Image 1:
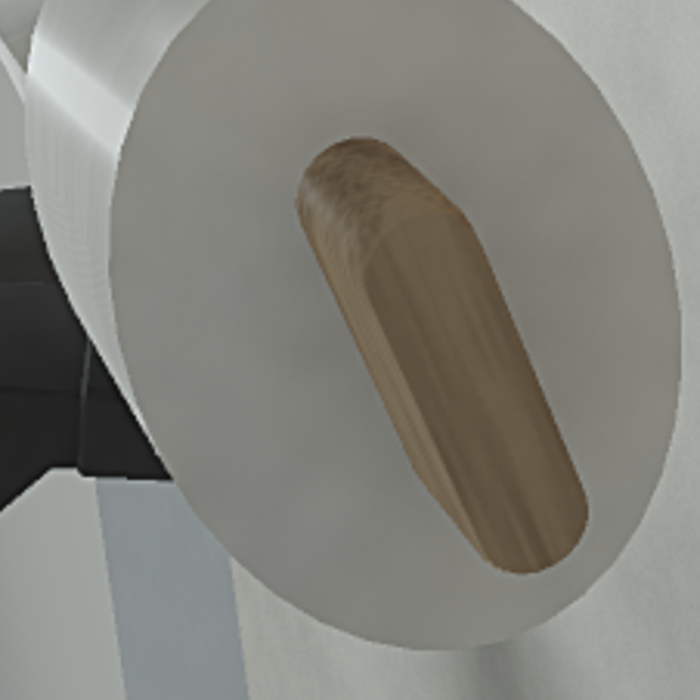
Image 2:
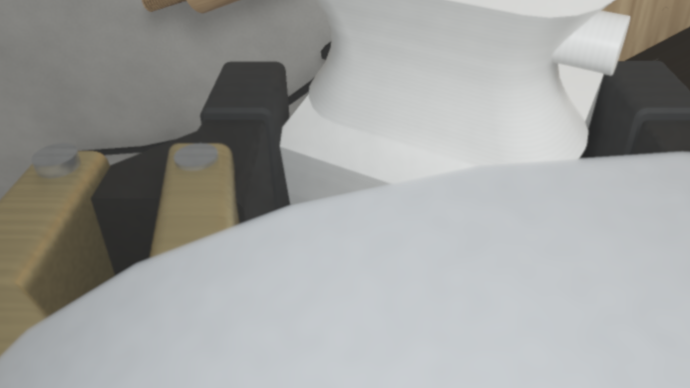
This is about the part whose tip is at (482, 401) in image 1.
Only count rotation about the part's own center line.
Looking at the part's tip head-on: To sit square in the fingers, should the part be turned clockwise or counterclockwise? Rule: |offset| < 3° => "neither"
clockwise

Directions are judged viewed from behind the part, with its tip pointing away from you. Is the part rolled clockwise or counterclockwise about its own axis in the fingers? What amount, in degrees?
clockwise, 27°

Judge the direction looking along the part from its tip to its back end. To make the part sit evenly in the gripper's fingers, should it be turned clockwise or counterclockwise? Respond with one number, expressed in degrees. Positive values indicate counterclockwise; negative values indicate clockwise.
-27
